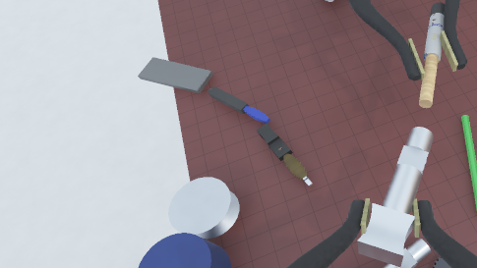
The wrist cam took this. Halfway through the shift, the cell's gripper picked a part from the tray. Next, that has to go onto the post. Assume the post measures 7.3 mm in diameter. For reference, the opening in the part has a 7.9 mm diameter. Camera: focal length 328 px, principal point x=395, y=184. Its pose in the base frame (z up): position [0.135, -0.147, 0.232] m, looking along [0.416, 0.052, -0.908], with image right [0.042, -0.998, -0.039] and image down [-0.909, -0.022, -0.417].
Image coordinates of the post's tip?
x=425, y=103

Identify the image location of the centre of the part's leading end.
x=422, y=134

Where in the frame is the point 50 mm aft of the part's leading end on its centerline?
x=392, y=219

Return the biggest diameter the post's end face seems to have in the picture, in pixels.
13 px

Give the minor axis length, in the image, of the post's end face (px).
9 px

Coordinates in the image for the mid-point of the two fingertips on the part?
x=391, y=204

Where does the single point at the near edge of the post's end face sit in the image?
x=425, y=99

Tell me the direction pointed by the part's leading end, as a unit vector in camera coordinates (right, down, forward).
[0.30, -0.81, 0.50]

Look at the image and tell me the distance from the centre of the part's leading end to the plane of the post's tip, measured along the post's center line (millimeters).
21.0 mm

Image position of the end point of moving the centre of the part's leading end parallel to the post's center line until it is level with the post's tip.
x=426, y=102

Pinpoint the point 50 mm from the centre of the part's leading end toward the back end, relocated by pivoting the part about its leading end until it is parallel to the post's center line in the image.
x=408, y=227

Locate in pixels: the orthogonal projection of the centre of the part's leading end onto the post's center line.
x=420, y=136

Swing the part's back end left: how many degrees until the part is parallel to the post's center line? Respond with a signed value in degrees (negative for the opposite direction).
-9

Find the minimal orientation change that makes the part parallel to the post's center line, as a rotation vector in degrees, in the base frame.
[-1, -7, 8]

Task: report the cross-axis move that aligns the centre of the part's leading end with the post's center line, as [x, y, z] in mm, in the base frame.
[0.1, 0.7, -1.4]

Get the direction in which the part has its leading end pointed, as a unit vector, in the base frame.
[0.96, -0.26, -0.12]

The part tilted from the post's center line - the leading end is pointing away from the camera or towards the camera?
away

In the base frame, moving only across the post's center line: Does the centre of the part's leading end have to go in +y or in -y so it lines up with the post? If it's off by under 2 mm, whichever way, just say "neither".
neither

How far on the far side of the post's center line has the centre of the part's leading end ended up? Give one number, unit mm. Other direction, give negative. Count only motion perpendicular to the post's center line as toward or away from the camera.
-1.5

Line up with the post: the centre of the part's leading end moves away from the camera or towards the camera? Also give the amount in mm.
away, 1.5 mm
